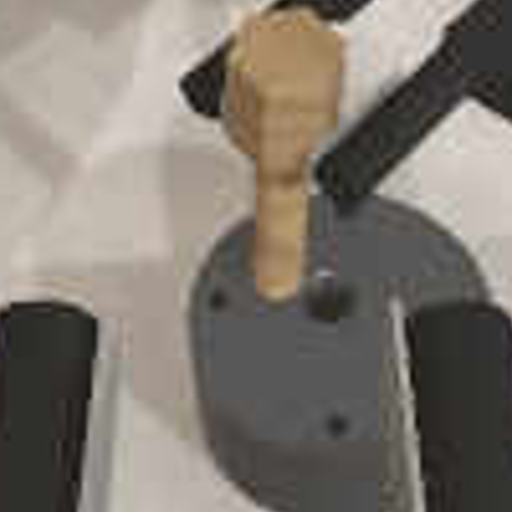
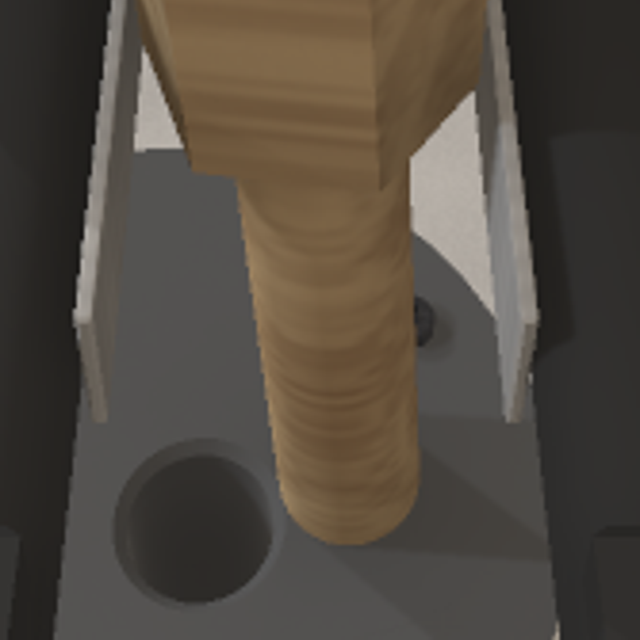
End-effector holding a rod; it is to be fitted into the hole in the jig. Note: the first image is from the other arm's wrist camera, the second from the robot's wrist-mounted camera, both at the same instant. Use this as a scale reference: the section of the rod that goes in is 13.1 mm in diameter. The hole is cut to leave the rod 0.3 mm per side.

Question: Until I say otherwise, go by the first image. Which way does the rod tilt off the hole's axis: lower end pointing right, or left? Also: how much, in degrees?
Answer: left, 1°
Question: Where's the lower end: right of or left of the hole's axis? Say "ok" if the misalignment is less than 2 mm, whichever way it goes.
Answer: left
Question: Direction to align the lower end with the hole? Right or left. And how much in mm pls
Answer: right, 13.4 mm
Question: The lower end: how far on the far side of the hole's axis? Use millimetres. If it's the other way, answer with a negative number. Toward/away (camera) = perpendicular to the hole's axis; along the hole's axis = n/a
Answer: 5.3
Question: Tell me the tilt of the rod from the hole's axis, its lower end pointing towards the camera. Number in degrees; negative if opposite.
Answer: -1
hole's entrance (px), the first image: (328, 297)
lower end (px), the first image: (277, 277)
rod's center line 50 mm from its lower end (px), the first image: (282, 162)
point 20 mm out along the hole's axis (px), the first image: (331, 254)
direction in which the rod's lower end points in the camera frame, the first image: [0.00, 0.59, 0.81]
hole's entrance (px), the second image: (199, 521)
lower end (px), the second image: (349, 474)
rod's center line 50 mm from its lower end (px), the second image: (320, 150)
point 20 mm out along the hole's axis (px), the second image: (182, 411)
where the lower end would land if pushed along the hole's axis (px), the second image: (349, 476)
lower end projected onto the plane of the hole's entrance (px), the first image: (277, 277)
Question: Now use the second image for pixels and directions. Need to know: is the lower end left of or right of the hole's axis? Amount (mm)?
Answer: right, 14.1 mm
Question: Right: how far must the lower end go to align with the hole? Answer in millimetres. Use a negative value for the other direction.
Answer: -14.1
